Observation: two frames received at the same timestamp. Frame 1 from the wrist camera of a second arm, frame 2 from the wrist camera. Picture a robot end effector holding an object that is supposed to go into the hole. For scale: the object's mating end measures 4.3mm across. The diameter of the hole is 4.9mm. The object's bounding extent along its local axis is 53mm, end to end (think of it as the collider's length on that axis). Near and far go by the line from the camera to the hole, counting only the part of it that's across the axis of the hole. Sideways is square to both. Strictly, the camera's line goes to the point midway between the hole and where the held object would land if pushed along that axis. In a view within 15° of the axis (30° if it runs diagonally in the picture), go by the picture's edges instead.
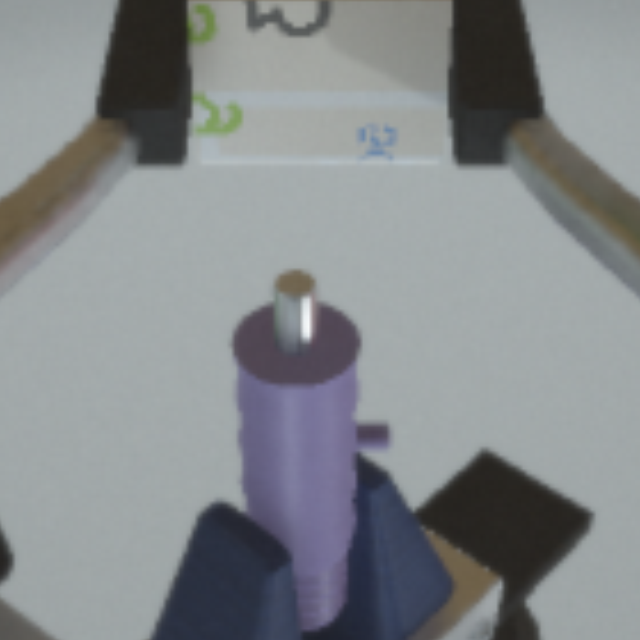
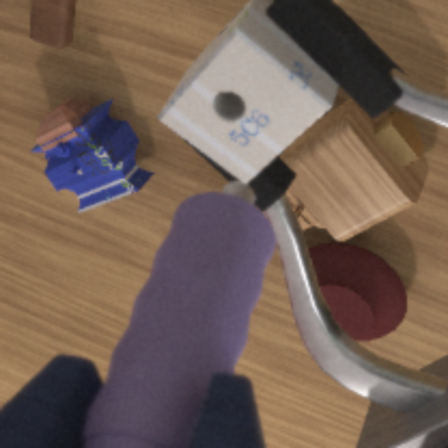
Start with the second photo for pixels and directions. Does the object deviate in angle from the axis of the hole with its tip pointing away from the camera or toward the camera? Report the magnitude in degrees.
0°

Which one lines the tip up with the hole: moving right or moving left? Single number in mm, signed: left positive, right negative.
6

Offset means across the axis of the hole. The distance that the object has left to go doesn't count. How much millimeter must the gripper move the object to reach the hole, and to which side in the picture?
6 mm to the left

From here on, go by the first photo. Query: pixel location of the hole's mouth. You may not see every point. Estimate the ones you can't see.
(321, 100)

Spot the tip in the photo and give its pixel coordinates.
(295, 282)

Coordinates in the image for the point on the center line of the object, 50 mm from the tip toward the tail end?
(301, 584)

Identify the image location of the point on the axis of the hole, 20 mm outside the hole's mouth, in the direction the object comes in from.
(321, 267)

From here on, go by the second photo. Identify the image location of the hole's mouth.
(228, 106)

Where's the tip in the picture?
(239, 193)

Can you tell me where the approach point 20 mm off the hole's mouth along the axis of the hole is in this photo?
(185, 192)

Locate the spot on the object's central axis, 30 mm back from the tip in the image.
(168, 383)

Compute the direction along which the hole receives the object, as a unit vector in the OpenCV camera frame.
[0.11, -0.74, 0.66]

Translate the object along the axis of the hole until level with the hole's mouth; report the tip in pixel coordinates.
(270, 120)

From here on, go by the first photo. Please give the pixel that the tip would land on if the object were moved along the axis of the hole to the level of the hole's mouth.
(292, 136)
